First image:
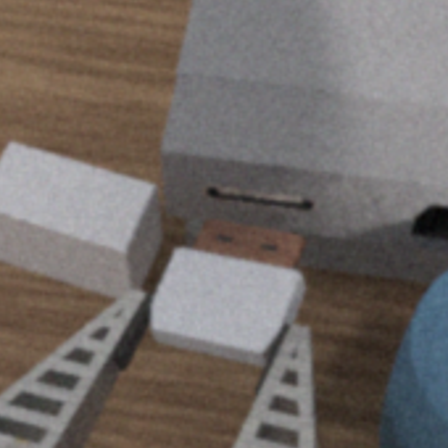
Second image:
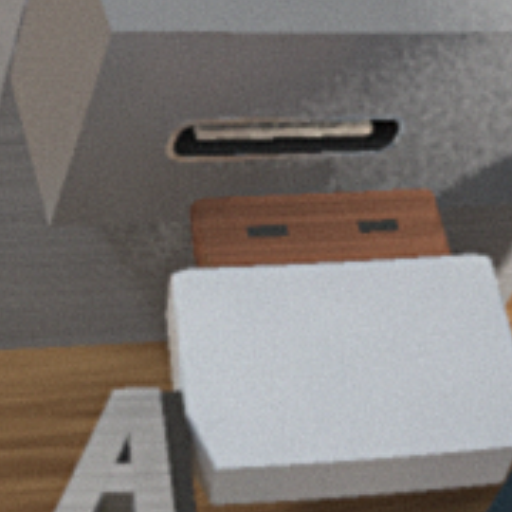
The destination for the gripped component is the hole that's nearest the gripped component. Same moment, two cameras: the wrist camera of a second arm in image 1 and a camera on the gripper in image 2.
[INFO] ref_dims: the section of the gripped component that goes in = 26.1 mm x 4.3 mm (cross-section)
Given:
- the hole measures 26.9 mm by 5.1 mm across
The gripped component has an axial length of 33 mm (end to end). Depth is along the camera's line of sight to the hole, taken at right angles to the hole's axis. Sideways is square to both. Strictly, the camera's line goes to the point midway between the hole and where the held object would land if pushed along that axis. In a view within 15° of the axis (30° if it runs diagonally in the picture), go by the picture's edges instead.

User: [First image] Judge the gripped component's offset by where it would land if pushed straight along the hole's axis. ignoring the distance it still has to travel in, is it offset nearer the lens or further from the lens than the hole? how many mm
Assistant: further from the lens, 1.3 mm
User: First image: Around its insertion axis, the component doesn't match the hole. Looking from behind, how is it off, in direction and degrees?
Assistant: Counter-clockwise by 11.7°
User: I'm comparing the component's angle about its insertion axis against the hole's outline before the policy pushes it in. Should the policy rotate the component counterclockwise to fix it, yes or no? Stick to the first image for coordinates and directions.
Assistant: No.
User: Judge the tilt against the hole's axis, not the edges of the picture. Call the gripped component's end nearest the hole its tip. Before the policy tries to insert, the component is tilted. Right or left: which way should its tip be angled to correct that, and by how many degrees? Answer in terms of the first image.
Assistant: Left, 10.7 degrees
